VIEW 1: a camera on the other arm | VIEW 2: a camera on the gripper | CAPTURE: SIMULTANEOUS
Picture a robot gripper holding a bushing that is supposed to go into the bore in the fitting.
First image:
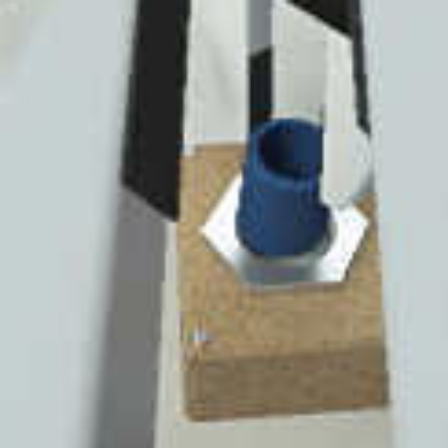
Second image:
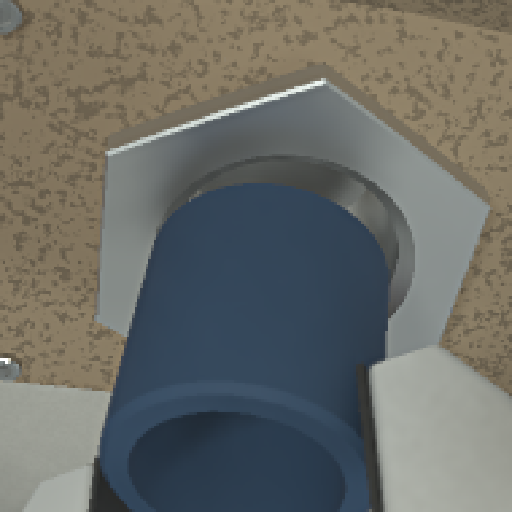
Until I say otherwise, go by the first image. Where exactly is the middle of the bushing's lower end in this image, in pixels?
(281, 219)
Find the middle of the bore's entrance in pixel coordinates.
(286, 225)
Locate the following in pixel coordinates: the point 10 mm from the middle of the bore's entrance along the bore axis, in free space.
(287, 202)
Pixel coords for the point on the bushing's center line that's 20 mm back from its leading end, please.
(290, 175)
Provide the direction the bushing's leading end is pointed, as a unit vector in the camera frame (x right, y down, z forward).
[-0.12, 0.80, 0.59]
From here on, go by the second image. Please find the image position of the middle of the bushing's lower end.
(268, 278)
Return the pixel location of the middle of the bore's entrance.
(283, 265)
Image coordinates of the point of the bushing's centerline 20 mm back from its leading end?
(248, 403)
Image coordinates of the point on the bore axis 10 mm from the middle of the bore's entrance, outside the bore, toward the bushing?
(284, 317)
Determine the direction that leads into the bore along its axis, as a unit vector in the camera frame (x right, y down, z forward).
[0.02, -0.79, 0.61]
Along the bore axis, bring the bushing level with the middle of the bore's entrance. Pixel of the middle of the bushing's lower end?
(269, 251)
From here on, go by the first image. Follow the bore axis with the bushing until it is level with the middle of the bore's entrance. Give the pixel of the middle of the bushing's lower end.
(280, 231)
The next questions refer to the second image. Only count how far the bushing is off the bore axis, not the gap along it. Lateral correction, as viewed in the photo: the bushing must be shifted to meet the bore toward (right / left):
Right
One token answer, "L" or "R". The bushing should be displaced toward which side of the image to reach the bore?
R
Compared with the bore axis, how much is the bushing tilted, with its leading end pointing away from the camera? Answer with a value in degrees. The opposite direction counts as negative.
-4
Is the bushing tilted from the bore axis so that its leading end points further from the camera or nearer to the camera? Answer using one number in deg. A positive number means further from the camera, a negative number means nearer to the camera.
-4
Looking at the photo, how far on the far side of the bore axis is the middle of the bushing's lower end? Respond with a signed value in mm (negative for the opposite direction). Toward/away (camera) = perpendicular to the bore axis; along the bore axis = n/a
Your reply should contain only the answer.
-2
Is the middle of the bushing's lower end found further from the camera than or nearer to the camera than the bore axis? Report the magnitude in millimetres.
Nearer, 2 mm
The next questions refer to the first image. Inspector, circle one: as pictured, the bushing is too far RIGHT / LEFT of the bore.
Left
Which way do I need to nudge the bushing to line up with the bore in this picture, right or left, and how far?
Right, 2 mm
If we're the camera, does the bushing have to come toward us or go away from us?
away from us
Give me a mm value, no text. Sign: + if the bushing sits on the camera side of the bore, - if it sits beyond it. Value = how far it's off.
2
